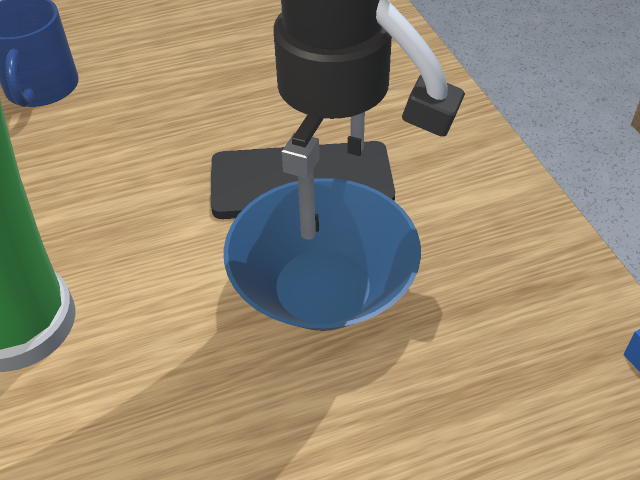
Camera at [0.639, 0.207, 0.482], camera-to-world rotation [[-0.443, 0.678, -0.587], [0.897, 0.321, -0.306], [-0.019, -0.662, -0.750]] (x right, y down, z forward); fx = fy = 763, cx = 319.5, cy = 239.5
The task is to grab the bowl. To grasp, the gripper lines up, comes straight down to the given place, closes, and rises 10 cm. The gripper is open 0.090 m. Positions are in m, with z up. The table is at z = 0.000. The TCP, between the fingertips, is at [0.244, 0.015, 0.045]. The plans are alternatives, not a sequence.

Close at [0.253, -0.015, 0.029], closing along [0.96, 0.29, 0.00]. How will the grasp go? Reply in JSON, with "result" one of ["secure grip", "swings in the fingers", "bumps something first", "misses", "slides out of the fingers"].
{"result": "swings in the fingers"}

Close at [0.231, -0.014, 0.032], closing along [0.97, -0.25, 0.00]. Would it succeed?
No.
